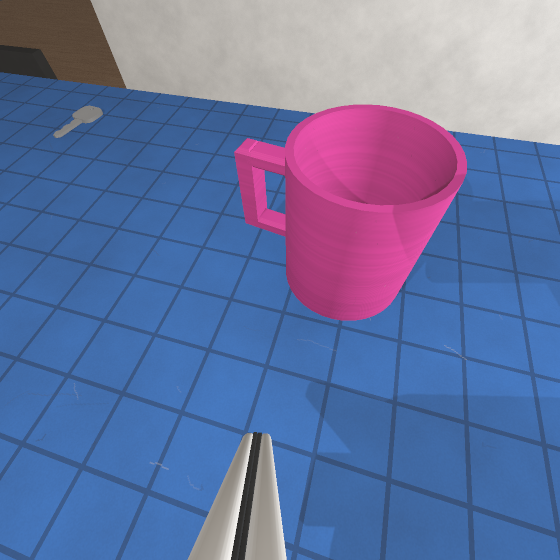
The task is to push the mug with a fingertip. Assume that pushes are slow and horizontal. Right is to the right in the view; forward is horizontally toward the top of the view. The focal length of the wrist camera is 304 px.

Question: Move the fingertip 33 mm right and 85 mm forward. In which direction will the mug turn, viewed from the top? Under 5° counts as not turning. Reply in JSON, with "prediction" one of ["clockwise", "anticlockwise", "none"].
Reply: {"prediction": "none"}
